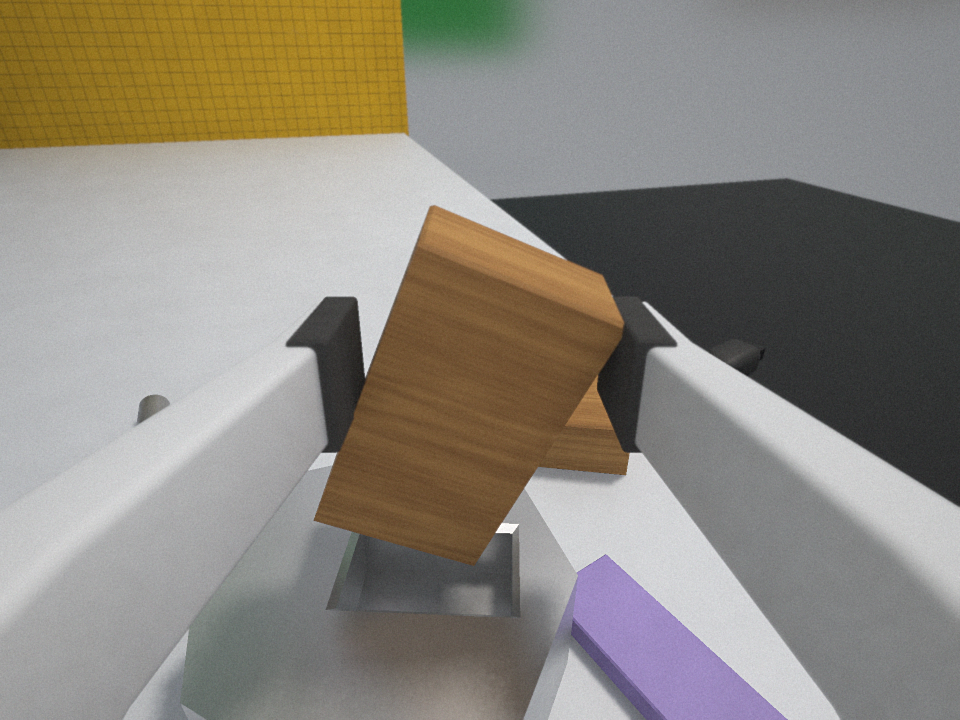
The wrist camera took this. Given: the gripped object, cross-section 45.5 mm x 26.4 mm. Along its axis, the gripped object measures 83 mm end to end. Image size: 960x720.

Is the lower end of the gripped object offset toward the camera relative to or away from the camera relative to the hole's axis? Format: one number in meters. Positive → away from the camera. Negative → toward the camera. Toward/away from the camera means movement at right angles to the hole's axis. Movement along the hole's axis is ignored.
0.0096
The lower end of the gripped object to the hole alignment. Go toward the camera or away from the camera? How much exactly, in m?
0.0096 m toward
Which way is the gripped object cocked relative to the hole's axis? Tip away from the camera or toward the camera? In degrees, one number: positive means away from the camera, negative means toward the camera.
7
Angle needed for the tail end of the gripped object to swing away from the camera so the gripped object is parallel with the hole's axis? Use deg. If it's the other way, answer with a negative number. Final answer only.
7
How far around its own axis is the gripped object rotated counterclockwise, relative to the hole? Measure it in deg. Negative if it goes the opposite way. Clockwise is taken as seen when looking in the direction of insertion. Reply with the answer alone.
3
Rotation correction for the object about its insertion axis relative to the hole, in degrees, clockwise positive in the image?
+3
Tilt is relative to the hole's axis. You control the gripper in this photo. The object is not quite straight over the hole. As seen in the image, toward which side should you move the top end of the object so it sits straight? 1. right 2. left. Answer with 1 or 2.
2
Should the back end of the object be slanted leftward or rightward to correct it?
It should be slanted leftward.
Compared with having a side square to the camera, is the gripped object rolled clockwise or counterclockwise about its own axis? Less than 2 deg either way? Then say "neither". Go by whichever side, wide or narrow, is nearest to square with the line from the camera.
Counterclockwise
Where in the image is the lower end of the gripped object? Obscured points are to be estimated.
[401, 509]
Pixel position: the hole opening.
[430, 563]
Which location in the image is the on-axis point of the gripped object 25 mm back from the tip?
[431, 448]
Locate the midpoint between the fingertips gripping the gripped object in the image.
[481, 345]
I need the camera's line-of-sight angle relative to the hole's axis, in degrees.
40
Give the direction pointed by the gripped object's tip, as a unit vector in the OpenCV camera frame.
[-0.39, 0.78, 0.49]
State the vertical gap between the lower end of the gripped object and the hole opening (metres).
0.0132
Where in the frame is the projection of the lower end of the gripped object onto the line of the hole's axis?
[427, 530]
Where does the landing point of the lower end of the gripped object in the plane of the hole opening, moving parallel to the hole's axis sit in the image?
[404, 541]
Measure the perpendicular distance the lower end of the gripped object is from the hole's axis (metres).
0.0118
